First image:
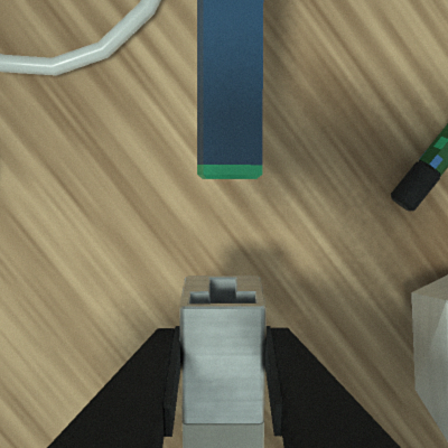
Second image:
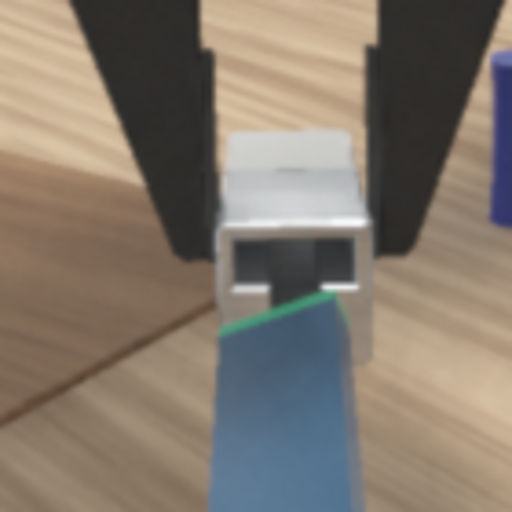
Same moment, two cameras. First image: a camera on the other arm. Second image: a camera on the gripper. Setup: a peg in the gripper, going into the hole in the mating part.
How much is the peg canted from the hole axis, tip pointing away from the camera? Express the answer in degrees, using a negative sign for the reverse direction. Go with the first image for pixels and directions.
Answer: -10
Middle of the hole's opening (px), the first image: (222, 289)
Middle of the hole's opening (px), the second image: (295, 297)
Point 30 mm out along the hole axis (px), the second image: (300, 389)

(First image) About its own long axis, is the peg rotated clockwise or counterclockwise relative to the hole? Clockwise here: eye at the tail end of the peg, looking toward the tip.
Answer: Counterclockwise

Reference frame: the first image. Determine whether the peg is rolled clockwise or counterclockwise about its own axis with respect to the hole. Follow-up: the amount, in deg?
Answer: 20 degrees counterclockwise

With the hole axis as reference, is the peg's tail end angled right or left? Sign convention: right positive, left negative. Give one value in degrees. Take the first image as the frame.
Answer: 0
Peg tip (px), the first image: (222, 178)
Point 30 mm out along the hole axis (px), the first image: (222, 152)
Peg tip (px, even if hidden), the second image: (298, 354)
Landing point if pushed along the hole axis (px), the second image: (294, 282)
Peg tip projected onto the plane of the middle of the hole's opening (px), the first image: (223, 292)
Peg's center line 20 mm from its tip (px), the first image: (222, 79)
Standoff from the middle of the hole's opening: 24.8 mm

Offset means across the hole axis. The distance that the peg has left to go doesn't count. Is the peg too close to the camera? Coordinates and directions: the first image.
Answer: Yes.

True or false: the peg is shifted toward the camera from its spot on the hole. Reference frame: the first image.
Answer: True
